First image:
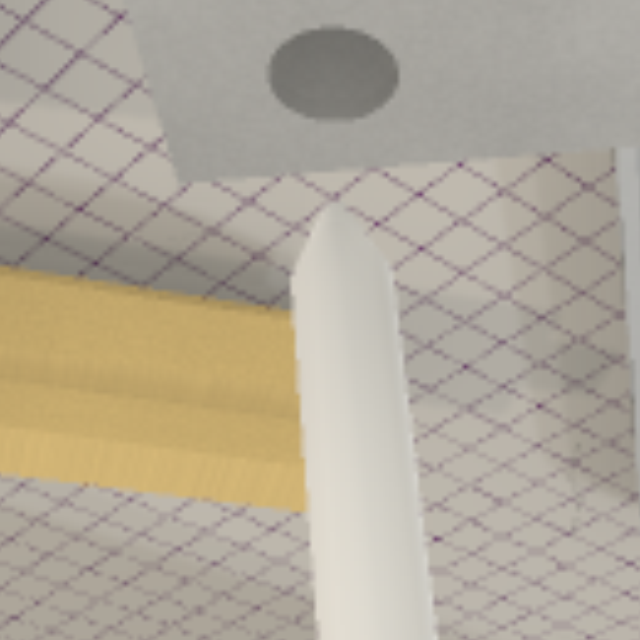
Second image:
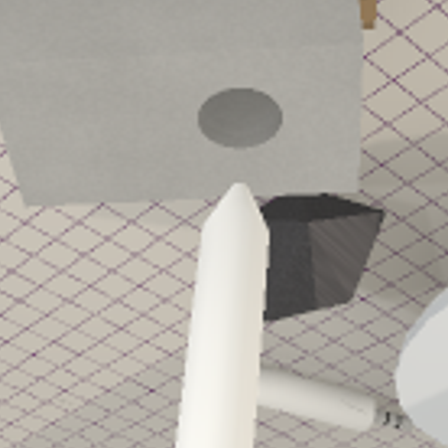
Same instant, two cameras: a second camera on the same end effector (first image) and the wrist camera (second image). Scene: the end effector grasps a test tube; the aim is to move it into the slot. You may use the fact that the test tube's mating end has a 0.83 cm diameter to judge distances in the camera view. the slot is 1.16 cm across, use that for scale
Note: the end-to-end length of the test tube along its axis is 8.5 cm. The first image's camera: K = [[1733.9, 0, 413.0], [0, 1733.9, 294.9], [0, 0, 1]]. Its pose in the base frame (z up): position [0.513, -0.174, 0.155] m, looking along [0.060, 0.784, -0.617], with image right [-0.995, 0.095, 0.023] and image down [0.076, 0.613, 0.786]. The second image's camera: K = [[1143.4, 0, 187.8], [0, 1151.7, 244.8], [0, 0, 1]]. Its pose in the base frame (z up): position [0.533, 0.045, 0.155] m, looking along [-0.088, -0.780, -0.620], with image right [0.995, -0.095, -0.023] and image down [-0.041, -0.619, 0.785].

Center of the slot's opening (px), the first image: (333, 75)
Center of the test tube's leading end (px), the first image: (334, 209)
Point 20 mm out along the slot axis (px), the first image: (332, 250)
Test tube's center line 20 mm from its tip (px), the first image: (354, 405)
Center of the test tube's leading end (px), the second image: (240, 187)
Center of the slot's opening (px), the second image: (240, 119)
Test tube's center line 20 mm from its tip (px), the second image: (227, 316)
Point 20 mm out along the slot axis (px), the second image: (240, 234)
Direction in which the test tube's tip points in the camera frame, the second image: [0.10, -0.78, 0.62]
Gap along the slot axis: 14.0 mm
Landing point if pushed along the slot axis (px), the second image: (239, 109)
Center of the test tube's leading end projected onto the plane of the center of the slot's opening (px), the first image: (335, 90)
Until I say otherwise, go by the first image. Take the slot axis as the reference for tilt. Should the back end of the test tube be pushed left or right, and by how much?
Left, 5°
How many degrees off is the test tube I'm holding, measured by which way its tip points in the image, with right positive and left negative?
-5°
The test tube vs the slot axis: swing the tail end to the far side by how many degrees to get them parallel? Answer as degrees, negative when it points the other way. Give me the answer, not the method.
0
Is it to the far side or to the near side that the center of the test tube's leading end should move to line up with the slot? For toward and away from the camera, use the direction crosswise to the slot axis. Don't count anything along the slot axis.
Near side
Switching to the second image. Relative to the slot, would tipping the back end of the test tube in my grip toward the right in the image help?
Yes
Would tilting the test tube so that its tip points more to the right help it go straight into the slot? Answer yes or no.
no
